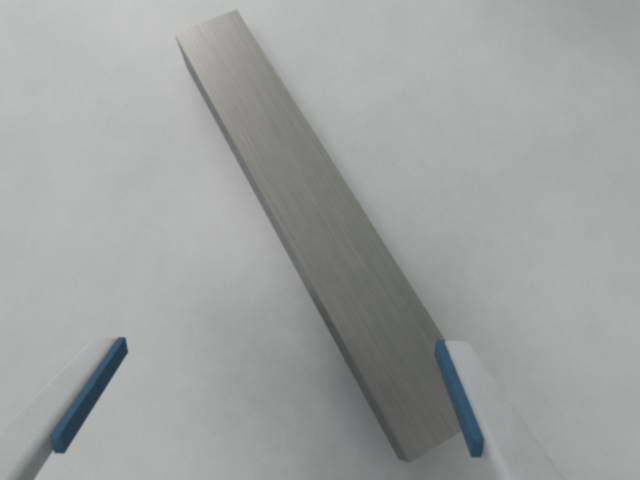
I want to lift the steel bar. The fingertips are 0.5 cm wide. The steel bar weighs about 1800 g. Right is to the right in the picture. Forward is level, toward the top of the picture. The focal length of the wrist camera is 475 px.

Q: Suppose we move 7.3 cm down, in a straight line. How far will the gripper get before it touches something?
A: About 6.8 cm

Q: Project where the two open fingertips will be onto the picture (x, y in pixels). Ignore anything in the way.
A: [194, 377] and [393, 378]

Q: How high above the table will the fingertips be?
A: 2.3 cm

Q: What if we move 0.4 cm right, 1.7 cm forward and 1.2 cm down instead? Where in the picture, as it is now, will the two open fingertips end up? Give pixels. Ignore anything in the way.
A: [165, 295] and [434, 297]
